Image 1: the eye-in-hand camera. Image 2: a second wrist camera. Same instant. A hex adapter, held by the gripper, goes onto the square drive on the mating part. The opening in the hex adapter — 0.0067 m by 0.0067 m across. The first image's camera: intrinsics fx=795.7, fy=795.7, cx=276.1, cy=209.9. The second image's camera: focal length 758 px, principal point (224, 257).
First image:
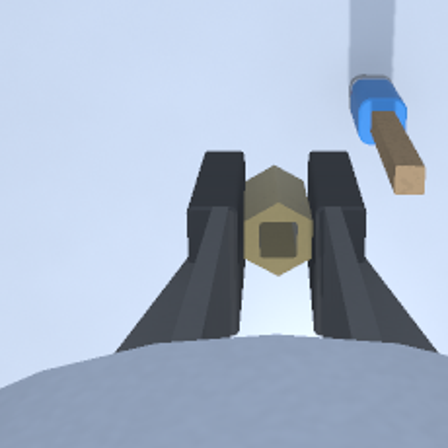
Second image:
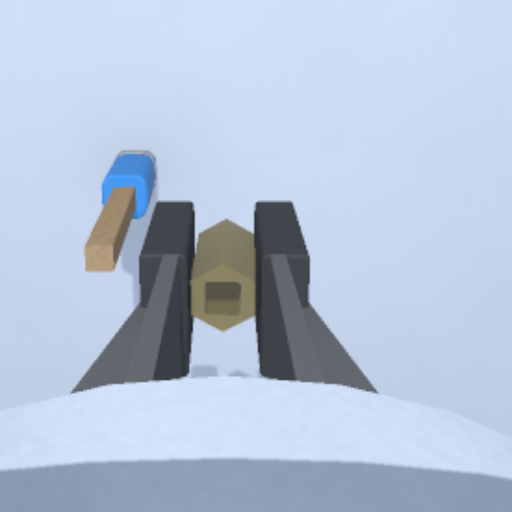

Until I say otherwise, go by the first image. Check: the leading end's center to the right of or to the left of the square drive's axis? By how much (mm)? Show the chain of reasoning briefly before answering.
Leading end at (274, 196), square drive at (409, 180)
Gap along the axis ≈ 2.0 mm
Pushed straight on, it lands at (274, 193)
Its miss has a component of 135.3 px to the left
Scale that way ≈ 4.77 px/mm
Offset = 135.3 / 4.77 = 28.4 mm
So: 28.4 mm left

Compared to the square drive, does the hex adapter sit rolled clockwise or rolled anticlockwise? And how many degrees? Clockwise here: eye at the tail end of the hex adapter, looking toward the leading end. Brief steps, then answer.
Across its leading end, its midline runs from (245, 197) to (303, 196)
Matched to the square drive, that would run from (245, 197) to (303, 196)
So it's rolled about 0°
So: 0°
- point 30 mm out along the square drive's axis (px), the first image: (434, 233)
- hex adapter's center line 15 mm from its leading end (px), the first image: (276, 219)
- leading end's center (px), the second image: (226, 248)
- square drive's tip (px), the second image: (99, 258)
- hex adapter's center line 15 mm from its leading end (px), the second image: (224, 275)
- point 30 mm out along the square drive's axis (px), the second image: (76, 314)
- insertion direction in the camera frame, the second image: [-0.01, -0.34, 0.94]
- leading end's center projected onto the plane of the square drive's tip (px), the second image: (226, 245)
